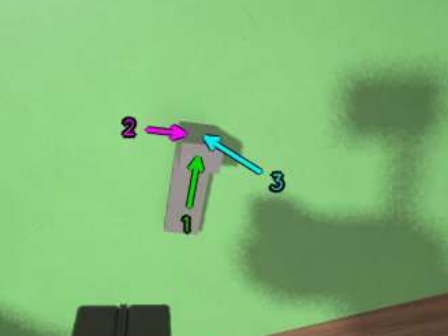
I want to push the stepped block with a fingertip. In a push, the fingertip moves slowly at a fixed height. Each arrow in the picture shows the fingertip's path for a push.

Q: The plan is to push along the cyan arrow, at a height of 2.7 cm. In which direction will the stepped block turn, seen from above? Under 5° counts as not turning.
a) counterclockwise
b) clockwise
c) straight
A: a
